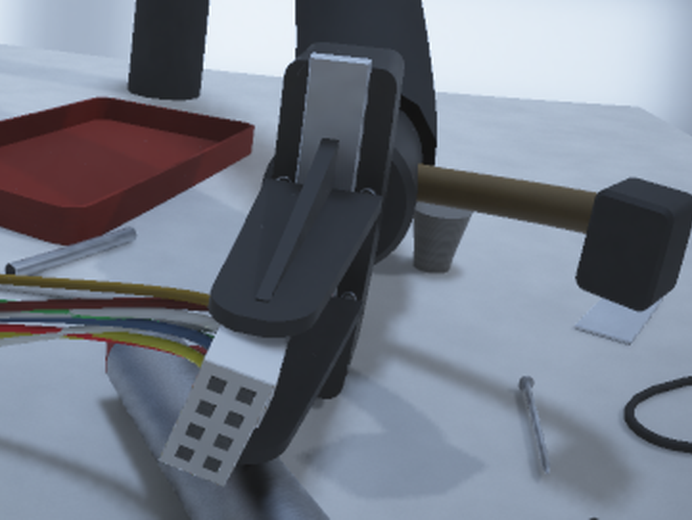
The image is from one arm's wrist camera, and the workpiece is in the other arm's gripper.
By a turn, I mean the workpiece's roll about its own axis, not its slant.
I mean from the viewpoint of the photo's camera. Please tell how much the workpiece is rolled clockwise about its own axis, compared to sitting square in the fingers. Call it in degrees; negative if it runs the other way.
12.1
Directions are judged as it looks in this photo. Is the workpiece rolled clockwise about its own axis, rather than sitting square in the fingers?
Yes
